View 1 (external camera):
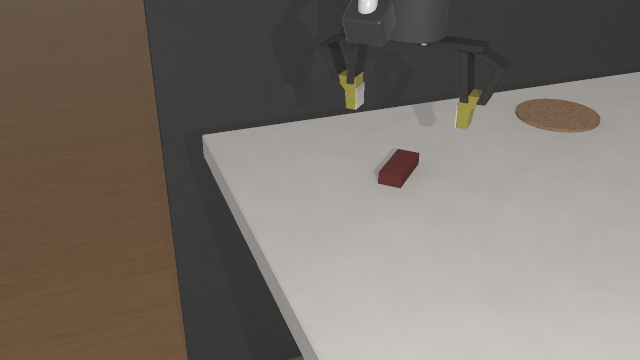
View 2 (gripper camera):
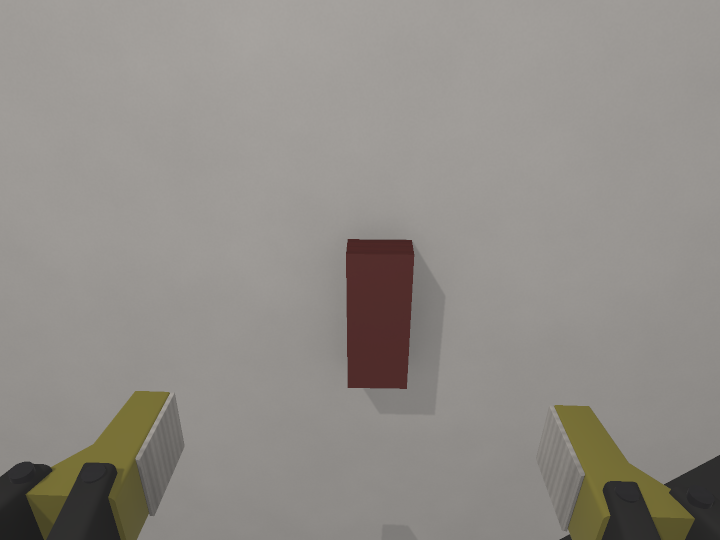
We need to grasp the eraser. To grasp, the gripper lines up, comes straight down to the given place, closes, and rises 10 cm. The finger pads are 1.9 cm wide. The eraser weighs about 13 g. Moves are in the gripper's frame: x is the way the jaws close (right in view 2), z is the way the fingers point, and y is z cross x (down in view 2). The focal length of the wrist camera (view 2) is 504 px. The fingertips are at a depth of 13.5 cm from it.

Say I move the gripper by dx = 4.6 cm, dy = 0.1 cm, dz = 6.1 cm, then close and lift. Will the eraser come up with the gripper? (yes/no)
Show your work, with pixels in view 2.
Open fingertips: (357, 310) and (617, 319)
Their height above the table: 0.5 cm
Way in: a finger hits the eraser at (356, 343).
Answer: no

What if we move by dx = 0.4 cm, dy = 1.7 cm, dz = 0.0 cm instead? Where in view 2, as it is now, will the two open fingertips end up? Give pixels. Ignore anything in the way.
(201, 464) and (543, 476)

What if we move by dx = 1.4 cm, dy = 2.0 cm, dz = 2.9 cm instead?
(259, 404) and (548, 414)
